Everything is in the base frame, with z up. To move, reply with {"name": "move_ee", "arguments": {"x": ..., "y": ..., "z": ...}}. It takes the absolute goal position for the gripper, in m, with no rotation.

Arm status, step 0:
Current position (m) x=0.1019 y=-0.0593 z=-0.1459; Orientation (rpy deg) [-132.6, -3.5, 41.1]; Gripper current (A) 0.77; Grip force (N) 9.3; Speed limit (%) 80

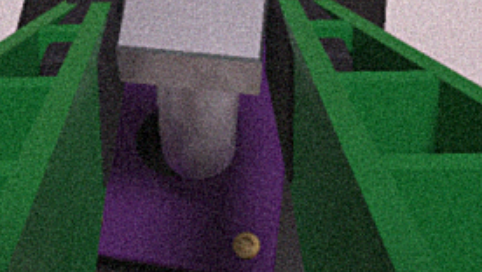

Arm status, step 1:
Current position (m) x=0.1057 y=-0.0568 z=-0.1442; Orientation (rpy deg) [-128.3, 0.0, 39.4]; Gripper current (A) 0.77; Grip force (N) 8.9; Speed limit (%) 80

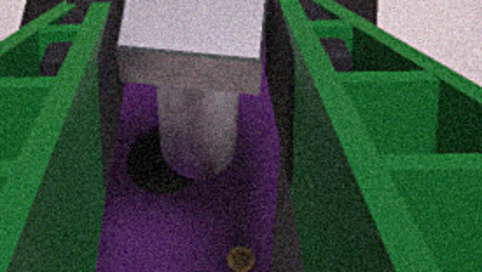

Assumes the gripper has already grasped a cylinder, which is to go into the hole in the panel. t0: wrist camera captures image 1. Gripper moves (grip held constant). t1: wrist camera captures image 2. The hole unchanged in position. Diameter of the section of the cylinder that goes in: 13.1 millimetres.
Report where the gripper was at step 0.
x=0.1019 y=-0.0593 z=-0.1459
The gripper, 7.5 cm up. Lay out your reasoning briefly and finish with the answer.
Now at x=0.1057 y=-0.0568 z=-0.1442
Move by x=0.0000 y=0.0000 z=0.0750
x: 0.1057 + 0.0000 = 0.1057
y: -0.0568 + 0.0000 = -0.0568
z: -0.1442 + 0.0750 = -0.0692
Final answer: {"name": "move_ee", "arguments": {"x": 0.1057, "y": -0.0568, "z": -0.0692}}
